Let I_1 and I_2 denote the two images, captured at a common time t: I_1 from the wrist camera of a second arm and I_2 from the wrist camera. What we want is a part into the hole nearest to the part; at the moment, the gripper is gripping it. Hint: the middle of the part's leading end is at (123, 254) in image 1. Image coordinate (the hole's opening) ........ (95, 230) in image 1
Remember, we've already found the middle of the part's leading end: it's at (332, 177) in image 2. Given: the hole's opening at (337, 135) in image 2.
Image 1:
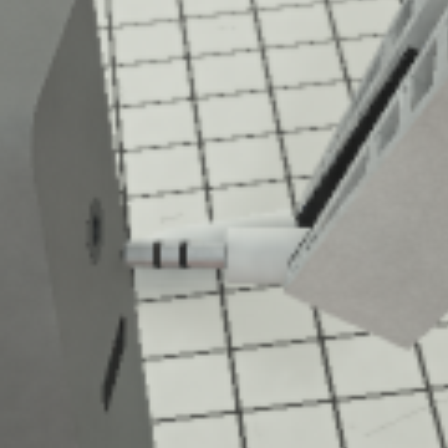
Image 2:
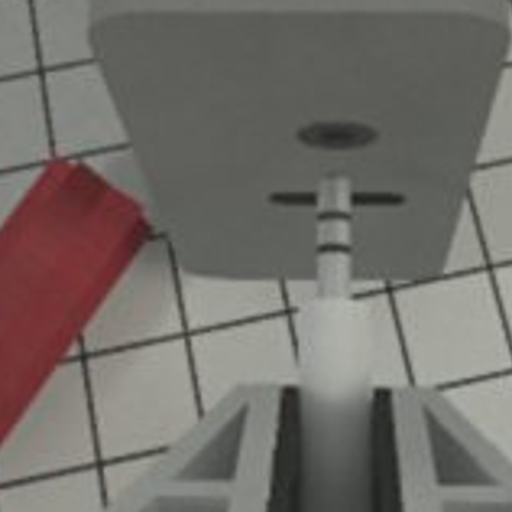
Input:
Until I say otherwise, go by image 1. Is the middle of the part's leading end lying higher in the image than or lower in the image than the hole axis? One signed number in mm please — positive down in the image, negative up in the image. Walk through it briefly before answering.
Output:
Leading end at (123, 254), hole at (95, 230)
Gap along the axis ≈ 3.5 mm
Pushed straight in, it lands at (97, 253)
Its miss has a component of 22.8 px down in the image
Scale that way ≈ 7.61 px/mm
Offset = 22.8 / 7.61 = 3.0 mm
So: +3.0
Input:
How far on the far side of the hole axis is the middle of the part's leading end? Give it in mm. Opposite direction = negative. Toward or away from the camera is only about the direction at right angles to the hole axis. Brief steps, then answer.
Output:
Image 1: leading end at (123, 254), hole at (95, 230)
Image 2: leading end at (332, 177), hole at (337, 135)
Let g be the gap along the axis, d the offset away from image 1's camera, and s the offset downward in image 1
s ≈ 3.0 mm
In image 1 it looks 3.8 mm out along the axis: 0.98 g + 0.22 d = 3.8
In image 2 it looks -0.4 mm across the axis (right is positive): 0.78 d - 0.62 s = -0.4
Solving: g = 3.5 mm, d = 1.9 mm
So: +1.9
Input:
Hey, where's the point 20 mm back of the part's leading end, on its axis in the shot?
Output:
(274, 256)
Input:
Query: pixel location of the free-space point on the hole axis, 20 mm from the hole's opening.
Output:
(246, 233)
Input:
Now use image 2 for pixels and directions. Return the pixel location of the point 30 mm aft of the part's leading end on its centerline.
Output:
(335, 468)
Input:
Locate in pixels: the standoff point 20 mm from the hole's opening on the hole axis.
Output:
(336, 324)
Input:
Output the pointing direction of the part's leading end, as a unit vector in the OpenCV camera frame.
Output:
[0.00, -0.91, 0.41]
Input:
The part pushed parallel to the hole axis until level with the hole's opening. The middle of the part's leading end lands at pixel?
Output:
(333, 146)
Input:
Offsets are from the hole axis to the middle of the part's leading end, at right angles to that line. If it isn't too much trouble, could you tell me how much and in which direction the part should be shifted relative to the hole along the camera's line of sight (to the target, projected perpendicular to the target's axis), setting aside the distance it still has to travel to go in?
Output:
3.5 mm toward the camera
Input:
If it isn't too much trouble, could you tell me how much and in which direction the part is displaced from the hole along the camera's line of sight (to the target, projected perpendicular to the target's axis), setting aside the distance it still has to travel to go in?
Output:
3.5 mm away from the camera
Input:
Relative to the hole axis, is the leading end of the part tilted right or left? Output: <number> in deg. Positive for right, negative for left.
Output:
-1
